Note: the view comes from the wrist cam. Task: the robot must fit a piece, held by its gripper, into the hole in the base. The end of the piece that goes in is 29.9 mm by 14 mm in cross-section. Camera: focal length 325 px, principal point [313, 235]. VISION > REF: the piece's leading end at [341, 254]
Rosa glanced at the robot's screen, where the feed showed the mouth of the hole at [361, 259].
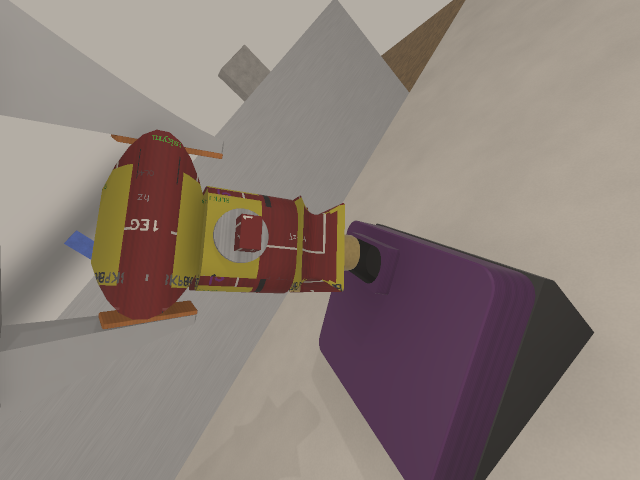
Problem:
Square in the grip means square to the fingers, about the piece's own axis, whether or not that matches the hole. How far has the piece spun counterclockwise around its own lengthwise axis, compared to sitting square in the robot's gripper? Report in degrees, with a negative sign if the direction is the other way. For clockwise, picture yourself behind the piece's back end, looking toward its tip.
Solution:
29
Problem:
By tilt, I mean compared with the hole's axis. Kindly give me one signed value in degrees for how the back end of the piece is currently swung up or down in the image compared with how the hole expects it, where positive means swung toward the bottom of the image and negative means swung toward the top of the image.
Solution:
+4°
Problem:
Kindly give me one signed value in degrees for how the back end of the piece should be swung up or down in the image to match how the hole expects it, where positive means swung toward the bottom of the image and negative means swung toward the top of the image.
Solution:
-4°
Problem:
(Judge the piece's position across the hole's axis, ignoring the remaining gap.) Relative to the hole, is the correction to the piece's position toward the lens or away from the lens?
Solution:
Away from the lens
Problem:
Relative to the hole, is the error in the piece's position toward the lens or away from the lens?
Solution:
Toward the lens
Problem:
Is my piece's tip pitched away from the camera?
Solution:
Yes.
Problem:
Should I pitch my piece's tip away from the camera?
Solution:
No.
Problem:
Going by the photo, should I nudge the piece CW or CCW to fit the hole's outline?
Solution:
Nudge it 21° CW.
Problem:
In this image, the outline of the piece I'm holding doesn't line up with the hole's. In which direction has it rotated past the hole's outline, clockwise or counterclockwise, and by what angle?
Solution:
Counterclockwise, 21°.
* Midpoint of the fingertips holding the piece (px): [205, 235]
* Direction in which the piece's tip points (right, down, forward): [0.90, 0.11, 0.42]
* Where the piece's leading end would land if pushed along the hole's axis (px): [364, 259]
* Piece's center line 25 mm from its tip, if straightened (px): [284, 244]
